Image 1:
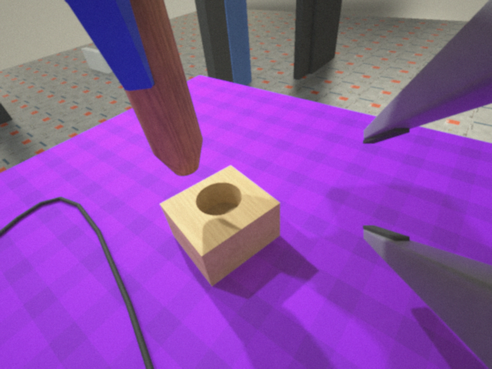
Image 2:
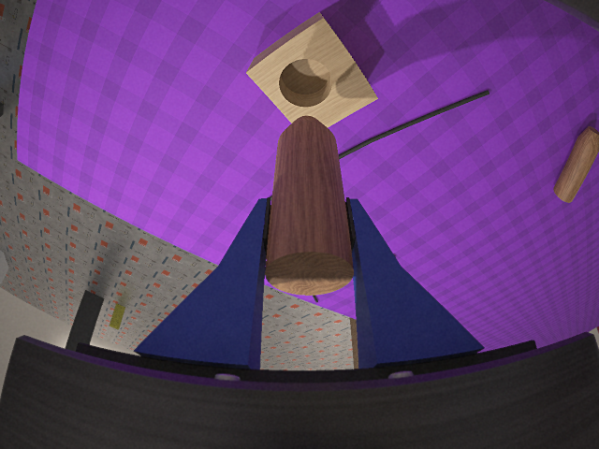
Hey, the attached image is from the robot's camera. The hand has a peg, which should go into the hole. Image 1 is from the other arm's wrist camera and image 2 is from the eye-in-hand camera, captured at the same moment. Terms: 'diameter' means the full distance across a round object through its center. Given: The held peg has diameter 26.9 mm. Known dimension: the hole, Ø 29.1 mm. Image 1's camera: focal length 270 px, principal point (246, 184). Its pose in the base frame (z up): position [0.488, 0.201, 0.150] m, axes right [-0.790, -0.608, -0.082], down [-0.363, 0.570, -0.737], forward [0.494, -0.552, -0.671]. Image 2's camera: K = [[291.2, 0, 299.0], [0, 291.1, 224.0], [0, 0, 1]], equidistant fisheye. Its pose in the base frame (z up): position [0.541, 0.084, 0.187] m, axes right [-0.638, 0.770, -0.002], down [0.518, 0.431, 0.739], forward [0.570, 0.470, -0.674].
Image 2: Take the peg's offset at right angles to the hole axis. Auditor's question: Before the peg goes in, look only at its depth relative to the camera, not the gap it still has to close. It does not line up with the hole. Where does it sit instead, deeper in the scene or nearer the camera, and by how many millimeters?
Deeper in the scene, 14.4 mm

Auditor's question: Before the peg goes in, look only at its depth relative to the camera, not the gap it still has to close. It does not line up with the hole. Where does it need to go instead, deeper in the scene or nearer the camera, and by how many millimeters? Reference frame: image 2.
Nearer the camera, 14.4 mm

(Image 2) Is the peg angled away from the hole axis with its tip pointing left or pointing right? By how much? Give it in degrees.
0 degrees

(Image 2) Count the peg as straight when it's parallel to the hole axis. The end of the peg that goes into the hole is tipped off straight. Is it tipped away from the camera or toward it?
toward
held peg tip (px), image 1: (186, 167)
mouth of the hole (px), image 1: (218, 197)
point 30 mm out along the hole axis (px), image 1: (210, 159)
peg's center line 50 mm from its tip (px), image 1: (154, 79)
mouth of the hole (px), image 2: (305, 83)
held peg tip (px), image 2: (306, 128)
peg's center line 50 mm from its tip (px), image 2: (308, 199)
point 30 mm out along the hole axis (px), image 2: (306, 105)
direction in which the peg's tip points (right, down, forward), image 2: [0.01, -0.77, 0.63]
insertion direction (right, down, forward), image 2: [0.00, -0.74, 0.67]
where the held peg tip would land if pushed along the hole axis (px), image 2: (305, 106)
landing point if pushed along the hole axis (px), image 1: (196, 200)

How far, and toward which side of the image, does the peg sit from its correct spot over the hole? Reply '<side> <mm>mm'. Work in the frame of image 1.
left 14.1mm
